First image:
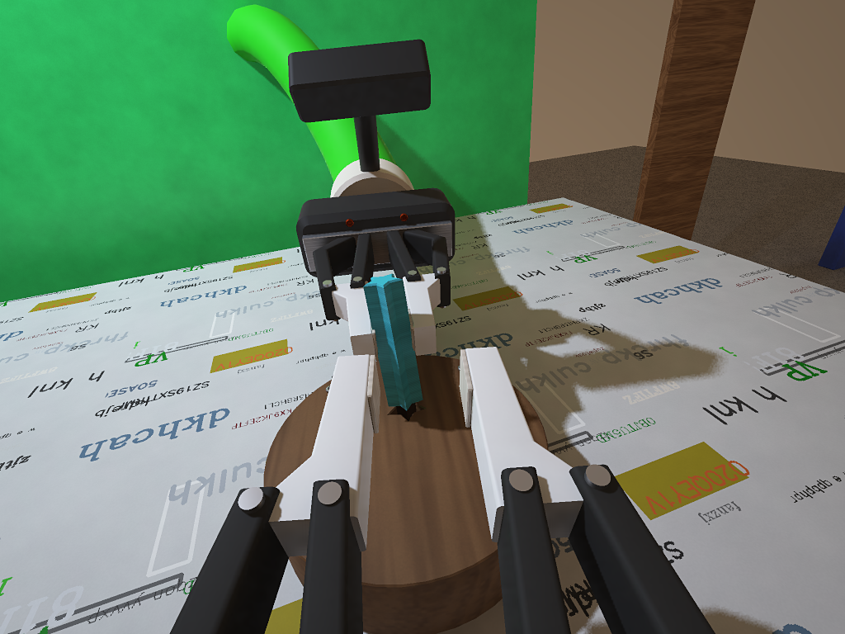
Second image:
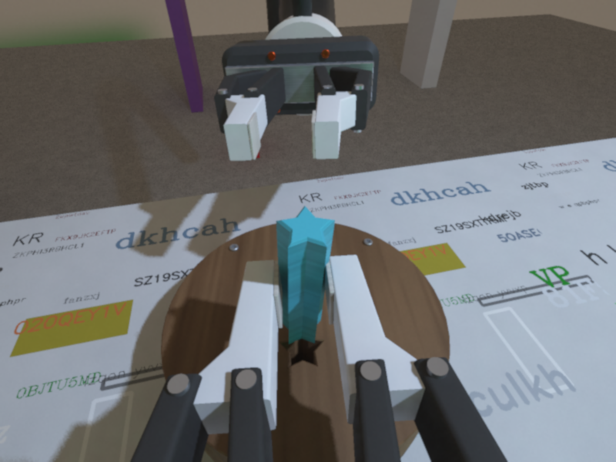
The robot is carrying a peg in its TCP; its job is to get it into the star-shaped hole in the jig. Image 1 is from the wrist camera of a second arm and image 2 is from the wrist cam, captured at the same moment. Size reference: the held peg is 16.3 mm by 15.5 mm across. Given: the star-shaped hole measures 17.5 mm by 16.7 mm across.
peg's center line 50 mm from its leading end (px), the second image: [304, 251]

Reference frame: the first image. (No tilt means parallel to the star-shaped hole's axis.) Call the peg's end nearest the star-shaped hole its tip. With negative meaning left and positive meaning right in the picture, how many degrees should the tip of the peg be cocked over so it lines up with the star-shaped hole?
-2°

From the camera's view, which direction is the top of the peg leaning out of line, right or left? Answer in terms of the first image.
Left
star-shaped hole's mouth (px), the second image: [301, 347]
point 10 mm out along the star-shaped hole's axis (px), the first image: [403, 391]
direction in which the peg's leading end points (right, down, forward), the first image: [0.14, 0.90, 0.41]
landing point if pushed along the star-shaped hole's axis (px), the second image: [301, 338]
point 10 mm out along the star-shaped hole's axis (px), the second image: [301, 334]
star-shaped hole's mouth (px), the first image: [406, 407]
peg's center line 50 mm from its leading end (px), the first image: [387, 304]
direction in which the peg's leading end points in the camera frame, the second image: [-0.03, 0.67, 0.74]
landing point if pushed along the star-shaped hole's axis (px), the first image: [407, 413]
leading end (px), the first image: [405, 401]
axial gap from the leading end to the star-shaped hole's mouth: 8 mm
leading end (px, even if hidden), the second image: [300, 327]

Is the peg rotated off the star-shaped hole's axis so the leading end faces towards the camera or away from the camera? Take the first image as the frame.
towards

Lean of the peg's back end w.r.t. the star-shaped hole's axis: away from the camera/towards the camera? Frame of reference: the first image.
away

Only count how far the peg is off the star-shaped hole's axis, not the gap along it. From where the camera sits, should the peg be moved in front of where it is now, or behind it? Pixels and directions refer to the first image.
behind

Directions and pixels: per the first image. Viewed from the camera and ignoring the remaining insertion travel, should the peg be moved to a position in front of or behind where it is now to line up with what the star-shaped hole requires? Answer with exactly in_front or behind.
behind

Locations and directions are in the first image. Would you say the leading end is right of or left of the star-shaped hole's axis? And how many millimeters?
0 mm

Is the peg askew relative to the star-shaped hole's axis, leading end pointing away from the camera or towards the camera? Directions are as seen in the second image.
away

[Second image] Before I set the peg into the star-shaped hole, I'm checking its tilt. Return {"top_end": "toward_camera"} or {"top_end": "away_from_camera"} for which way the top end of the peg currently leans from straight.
{"top_end": "toward_camera"}
